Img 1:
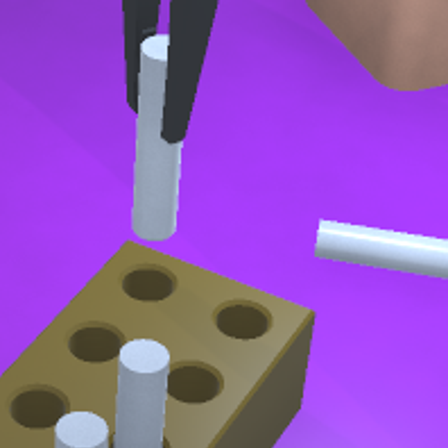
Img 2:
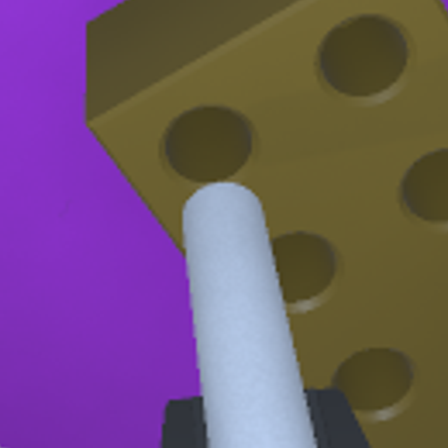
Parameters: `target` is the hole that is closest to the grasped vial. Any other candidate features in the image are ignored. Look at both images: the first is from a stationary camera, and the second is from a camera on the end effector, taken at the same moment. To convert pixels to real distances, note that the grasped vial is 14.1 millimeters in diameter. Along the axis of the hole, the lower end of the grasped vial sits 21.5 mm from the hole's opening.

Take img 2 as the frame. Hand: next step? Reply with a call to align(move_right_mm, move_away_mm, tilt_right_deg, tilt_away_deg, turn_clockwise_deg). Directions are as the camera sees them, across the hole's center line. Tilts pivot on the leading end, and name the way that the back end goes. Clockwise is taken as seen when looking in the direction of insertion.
align(0.0, 0.9, 0, 0, 0)
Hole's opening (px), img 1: (147, 282)
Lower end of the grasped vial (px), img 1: (153, 229)
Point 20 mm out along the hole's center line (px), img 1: (151, 234)
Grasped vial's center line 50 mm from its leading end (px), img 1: (161, 97)
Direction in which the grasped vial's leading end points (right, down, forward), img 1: [-0.01, 0.75, 0.66]
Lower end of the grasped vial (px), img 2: (221, 213)
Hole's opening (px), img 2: (209, 149)
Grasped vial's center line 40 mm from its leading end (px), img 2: (252, 390)
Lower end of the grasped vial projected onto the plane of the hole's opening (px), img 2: (209, 145)
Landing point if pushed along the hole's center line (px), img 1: (150, 281)
